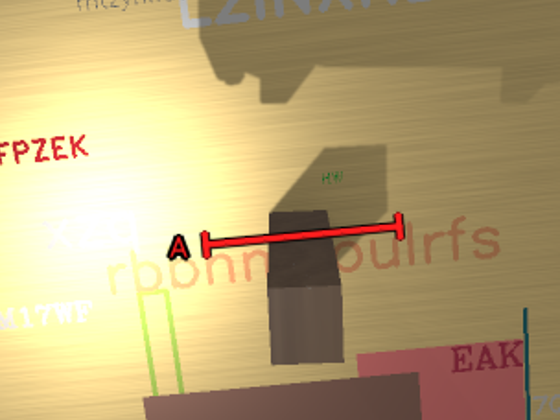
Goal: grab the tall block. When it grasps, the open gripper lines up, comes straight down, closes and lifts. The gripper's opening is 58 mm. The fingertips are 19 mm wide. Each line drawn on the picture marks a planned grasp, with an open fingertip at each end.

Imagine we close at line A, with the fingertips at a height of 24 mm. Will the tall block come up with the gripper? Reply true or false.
true
